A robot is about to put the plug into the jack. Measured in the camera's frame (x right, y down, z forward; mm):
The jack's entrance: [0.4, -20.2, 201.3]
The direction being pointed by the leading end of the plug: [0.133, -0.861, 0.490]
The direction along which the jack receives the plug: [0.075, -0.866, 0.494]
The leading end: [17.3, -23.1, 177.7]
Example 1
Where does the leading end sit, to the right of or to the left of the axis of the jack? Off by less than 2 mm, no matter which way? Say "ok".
right
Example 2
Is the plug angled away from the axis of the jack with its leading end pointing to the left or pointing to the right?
right
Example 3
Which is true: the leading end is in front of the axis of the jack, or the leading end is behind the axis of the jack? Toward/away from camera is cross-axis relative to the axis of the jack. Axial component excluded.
in front
